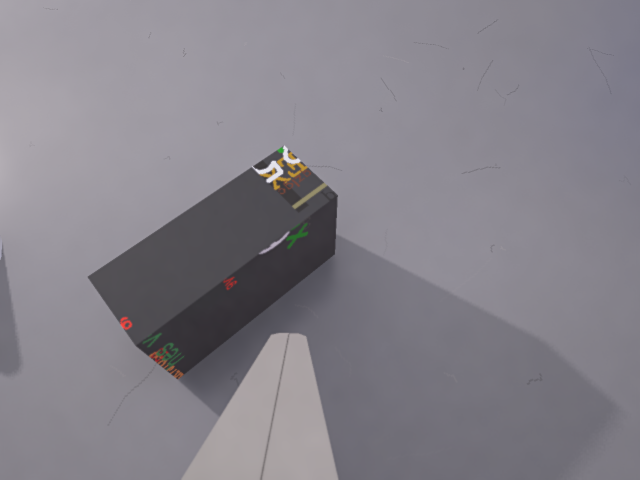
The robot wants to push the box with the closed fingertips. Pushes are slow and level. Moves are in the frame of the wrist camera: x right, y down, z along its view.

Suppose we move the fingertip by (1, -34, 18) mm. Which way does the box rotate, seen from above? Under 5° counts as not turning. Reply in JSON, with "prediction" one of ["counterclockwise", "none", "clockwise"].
{"prediction": "counterclockwise"}

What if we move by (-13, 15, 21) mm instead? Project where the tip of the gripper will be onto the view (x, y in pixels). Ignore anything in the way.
(250, 372)

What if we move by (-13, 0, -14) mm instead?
(226, 352)
